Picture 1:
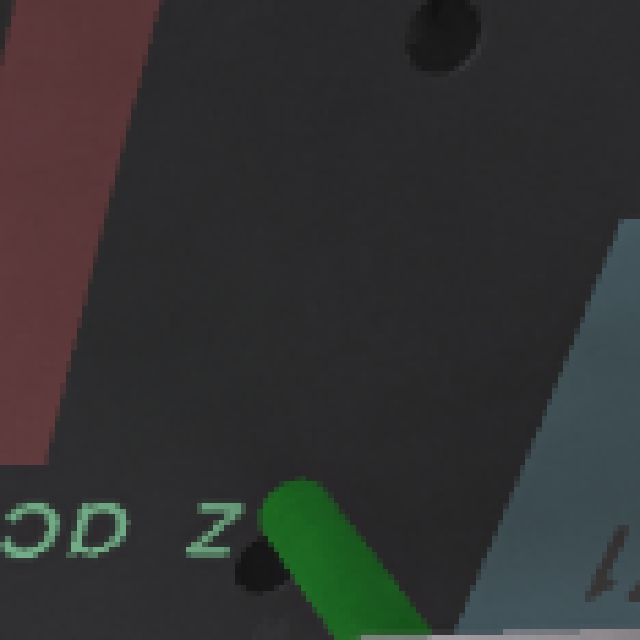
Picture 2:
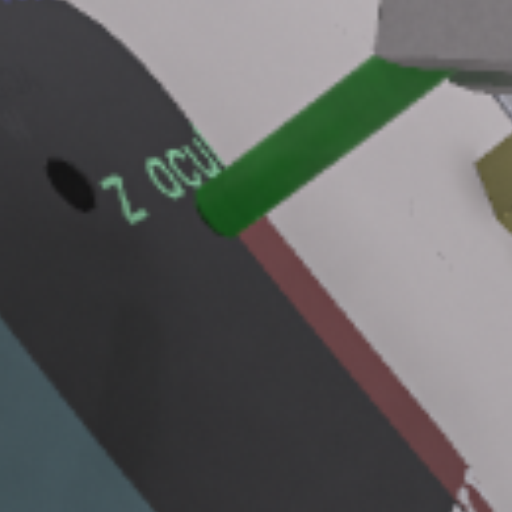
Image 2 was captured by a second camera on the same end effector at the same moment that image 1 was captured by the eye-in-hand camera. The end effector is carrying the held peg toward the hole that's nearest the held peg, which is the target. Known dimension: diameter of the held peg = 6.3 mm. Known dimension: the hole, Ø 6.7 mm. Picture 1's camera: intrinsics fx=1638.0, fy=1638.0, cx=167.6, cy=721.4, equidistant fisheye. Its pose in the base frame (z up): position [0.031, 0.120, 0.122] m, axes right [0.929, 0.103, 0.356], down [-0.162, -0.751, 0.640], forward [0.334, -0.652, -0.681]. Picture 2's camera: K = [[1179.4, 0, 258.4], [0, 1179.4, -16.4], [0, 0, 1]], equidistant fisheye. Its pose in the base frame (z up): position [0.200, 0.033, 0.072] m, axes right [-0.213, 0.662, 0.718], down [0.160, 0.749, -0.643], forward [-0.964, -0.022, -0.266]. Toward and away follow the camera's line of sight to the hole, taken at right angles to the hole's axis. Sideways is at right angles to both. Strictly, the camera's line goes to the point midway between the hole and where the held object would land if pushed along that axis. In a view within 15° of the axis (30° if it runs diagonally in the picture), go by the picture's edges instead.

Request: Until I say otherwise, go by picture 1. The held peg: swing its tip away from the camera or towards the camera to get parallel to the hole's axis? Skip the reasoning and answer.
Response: towards
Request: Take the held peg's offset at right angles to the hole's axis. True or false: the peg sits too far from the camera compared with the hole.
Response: False
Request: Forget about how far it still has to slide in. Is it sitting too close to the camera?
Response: Yes
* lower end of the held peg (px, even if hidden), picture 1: [290, 506]
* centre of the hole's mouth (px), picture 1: [270, 564]
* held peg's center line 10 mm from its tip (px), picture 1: [337, 571]
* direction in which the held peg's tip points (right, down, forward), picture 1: [-0.31, -0.61, 0.73]
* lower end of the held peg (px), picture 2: [210, 217]
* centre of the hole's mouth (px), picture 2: [72, 183]
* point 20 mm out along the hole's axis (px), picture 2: [210, 62]
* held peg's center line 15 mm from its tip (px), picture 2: [323, 132]
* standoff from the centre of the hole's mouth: 7.6 mm
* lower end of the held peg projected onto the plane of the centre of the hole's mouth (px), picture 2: [159, 258]
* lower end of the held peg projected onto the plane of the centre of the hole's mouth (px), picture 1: [255, 459]
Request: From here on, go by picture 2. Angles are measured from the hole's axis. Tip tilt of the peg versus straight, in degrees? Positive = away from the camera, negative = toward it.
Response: -3°
